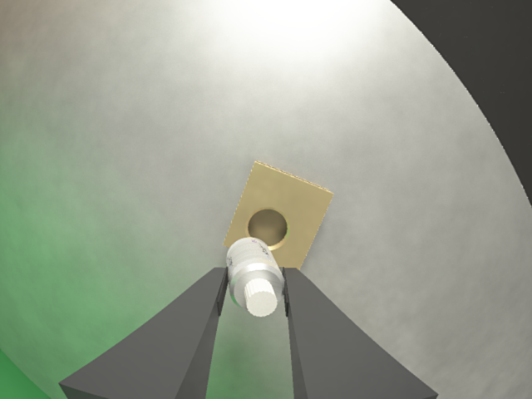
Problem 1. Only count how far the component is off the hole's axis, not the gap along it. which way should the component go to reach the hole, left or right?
right
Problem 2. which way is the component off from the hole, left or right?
left
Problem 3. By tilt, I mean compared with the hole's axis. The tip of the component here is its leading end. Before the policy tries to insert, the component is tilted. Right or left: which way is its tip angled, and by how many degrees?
Left, 9 degrees
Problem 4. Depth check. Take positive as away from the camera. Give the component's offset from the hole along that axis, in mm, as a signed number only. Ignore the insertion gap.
+5.9
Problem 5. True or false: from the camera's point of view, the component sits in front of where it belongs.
False
